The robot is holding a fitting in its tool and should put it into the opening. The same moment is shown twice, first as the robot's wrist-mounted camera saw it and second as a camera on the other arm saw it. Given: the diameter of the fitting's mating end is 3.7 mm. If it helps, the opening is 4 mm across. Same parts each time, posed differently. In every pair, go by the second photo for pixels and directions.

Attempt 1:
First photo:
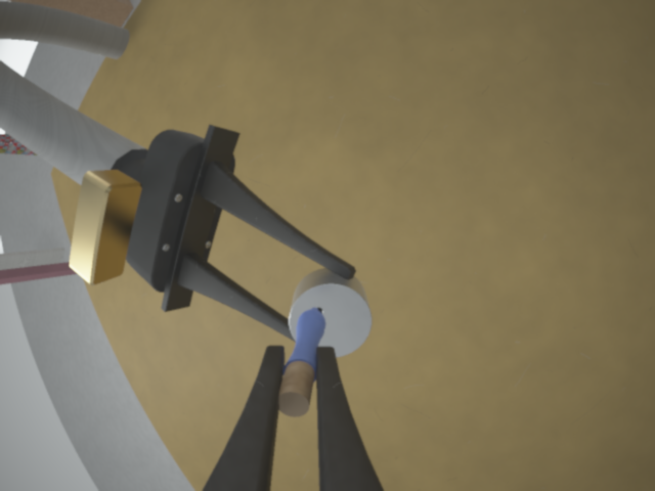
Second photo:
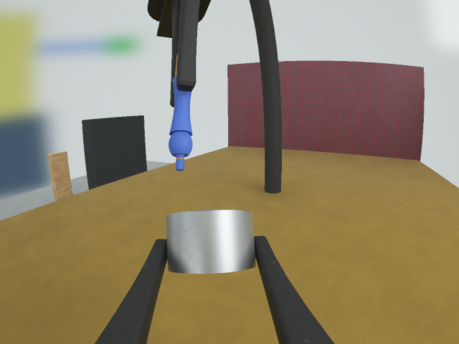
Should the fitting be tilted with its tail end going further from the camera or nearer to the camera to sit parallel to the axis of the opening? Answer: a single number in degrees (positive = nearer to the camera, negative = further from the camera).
-4
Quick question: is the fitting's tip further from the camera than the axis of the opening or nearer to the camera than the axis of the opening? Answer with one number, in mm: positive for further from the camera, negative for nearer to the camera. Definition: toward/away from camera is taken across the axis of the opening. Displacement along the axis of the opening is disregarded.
-3.6
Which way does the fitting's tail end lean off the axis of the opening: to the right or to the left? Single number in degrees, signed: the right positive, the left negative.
+1
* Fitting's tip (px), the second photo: [179, 170]

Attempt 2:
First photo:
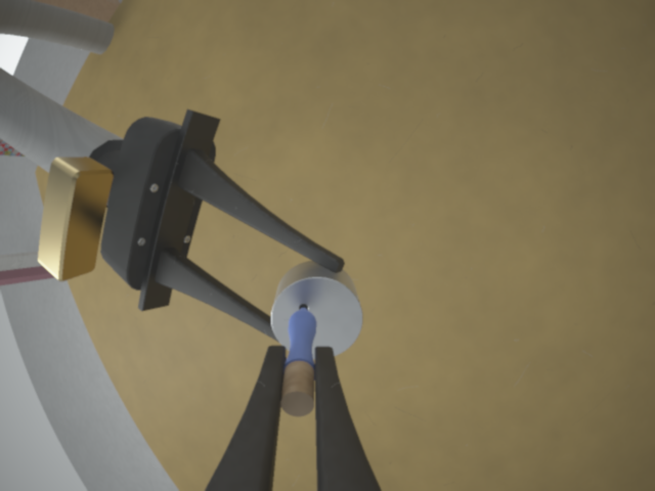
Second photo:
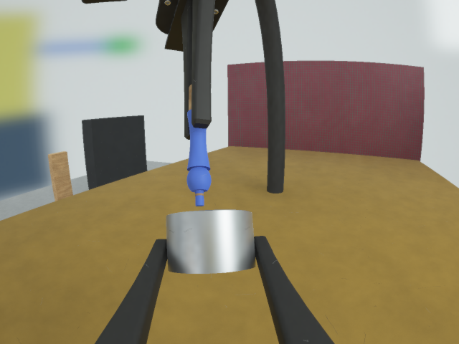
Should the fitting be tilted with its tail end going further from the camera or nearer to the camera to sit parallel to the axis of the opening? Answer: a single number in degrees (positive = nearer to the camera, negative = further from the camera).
0
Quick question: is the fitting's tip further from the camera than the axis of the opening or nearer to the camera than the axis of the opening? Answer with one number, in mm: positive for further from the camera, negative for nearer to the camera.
0.0
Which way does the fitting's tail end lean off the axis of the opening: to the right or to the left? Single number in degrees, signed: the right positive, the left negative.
0
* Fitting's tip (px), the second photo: [199, 205]
